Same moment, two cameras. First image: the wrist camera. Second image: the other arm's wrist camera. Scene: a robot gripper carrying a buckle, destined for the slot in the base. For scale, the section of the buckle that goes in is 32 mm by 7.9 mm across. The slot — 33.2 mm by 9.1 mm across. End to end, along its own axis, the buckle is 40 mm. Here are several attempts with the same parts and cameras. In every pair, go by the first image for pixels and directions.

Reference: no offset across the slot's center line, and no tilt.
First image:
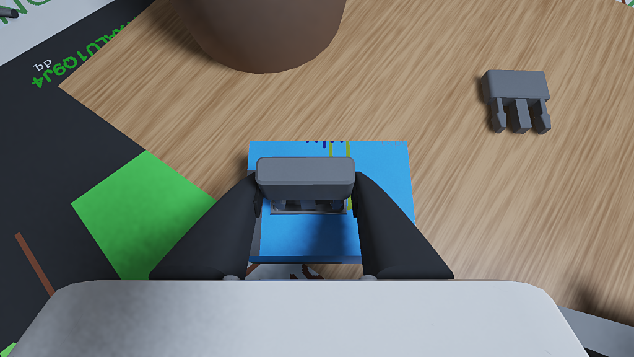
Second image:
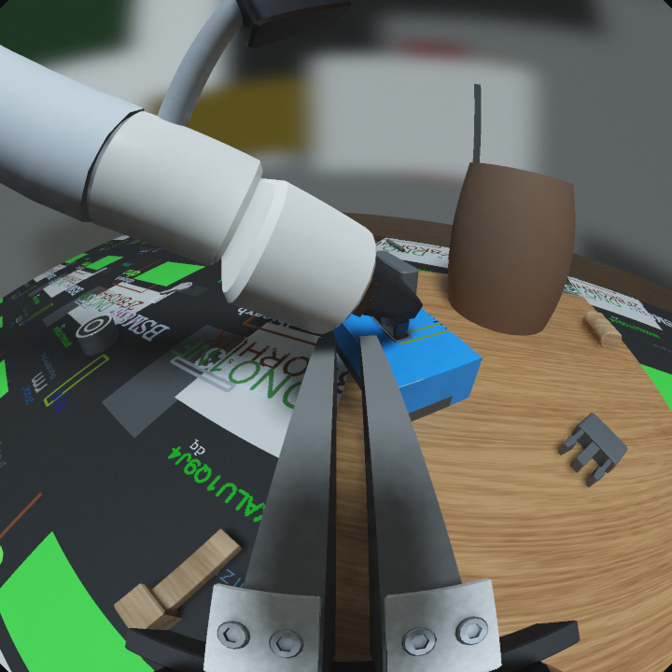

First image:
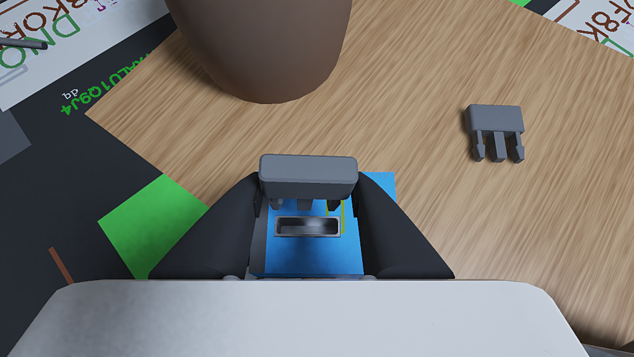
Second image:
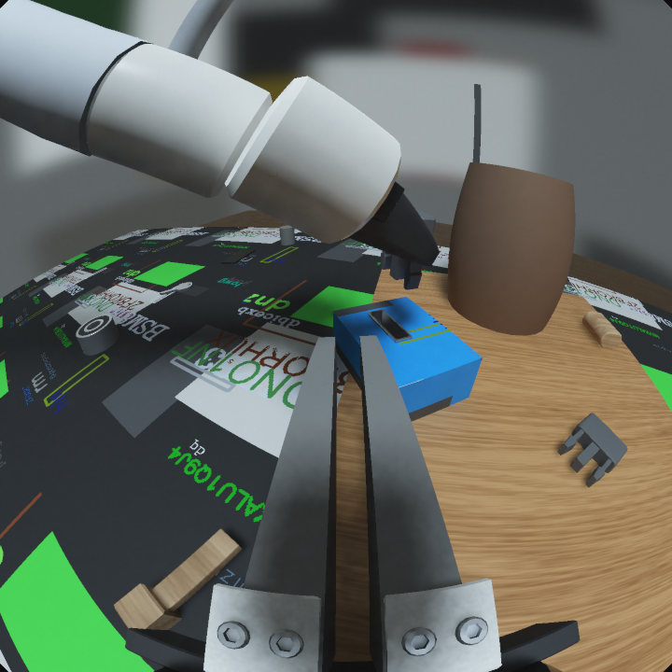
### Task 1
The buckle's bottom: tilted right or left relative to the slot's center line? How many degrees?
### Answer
Left, 5°
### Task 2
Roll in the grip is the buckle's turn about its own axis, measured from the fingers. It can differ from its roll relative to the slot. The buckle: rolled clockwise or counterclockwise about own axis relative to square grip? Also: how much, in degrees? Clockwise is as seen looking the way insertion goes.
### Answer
0°
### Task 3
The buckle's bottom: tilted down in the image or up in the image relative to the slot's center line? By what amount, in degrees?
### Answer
Down, 2°
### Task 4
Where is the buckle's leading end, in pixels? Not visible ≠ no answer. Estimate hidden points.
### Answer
(303, 202)
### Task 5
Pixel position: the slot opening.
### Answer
(307, 225)
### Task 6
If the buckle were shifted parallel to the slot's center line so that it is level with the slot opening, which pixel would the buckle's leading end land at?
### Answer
(306, 217)

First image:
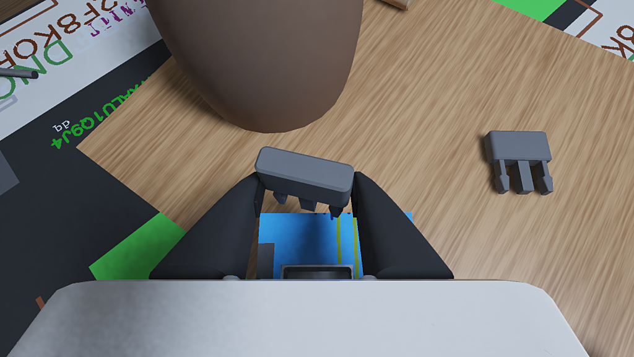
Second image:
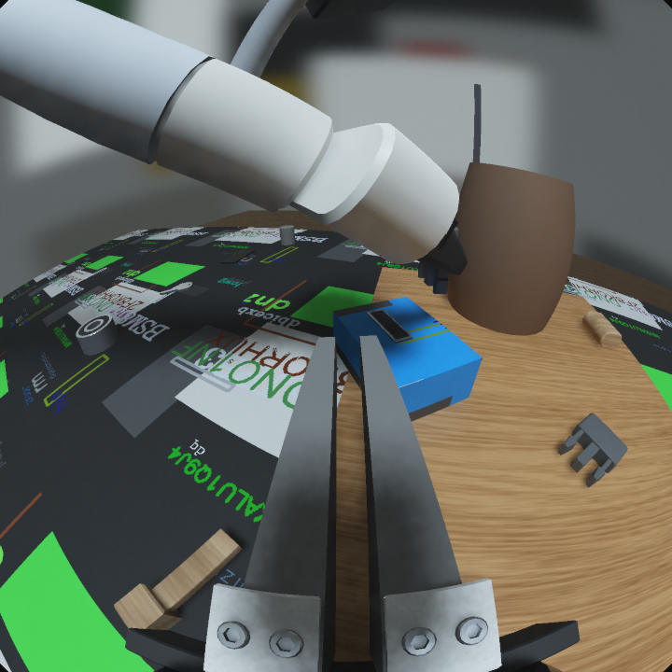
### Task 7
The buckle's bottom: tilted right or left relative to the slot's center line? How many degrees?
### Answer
Right, 1°
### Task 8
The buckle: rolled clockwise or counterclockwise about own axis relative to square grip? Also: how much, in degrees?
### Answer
Clockwise, 15°
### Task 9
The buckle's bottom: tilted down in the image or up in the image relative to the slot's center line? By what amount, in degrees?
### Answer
Down, 1°
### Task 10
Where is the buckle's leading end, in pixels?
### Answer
(310, 202)
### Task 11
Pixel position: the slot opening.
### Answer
(317, 276)
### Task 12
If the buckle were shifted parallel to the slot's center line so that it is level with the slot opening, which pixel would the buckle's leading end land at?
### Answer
(311, 214)

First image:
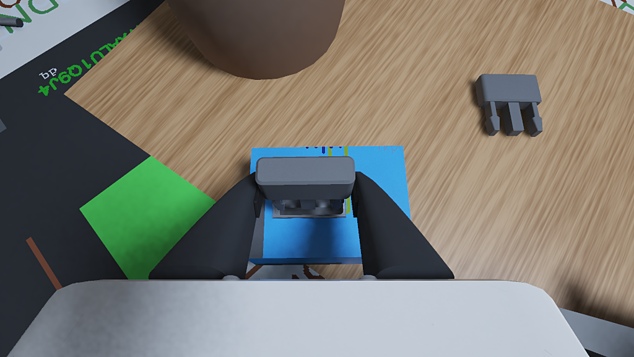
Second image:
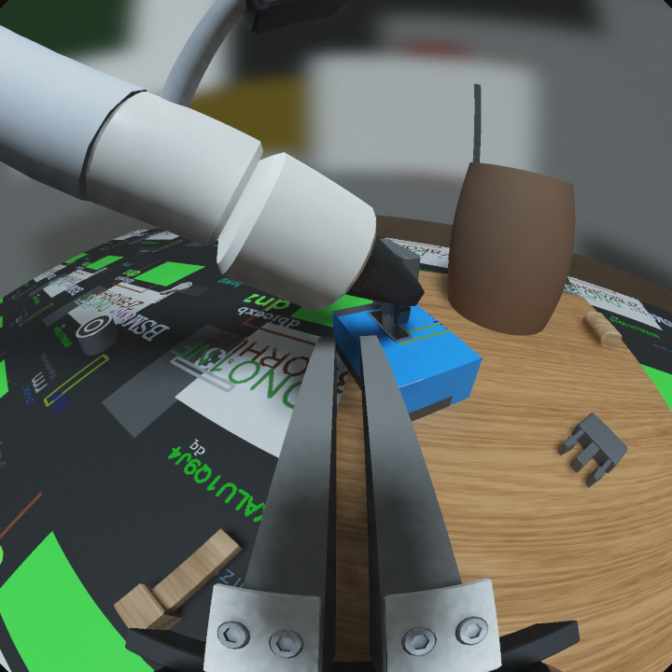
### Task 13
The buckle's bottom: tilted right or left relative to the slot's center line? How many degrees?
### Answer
0°
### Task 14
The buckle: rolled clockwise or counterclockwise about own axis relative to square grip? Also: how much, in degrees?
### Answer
Counterclockwise, 1°
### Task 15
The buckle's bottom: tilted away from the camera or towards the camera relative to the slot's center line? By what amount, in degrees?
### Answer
Towards, 1°
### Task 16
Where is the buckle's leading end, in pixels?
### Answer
(308, 201)
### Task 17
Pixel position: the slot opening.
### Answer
(309, 205)
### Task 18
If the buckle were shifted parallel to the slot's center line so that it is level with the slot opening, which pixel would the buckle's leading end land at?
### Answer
(309, 206)

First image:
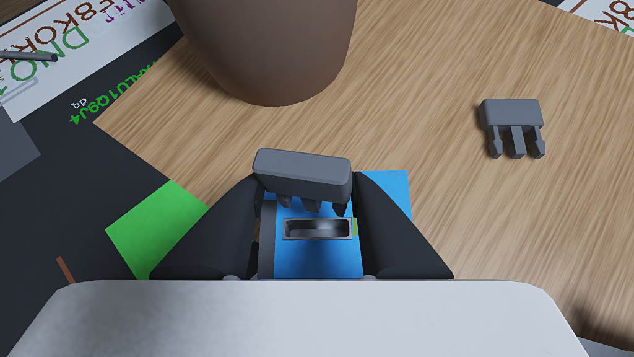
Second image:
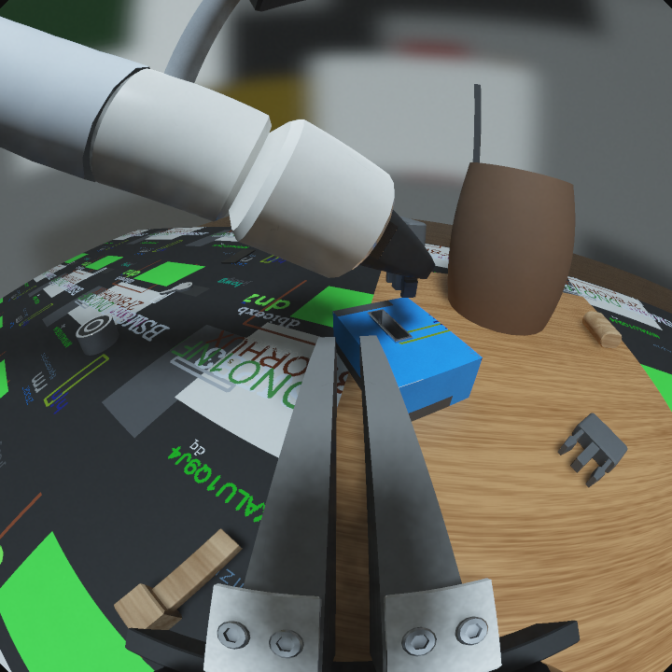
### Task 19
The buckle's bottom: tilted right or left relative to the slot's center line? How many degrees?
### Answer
Right, 4°
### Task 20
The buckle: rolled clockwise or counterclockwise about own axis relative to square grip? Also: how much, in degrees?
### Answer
Clockwise, 12°
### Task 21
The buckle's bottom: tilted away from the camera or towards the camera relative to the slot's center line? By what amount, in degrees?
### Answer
Towards, 4°
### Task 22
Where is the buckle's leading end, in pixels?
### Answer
(314, 204)
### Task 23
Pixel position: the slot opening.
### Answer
(317, 228)
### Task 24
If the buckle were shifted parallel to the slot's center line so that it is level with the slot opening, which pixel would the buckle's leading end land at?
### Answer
(316, 217)
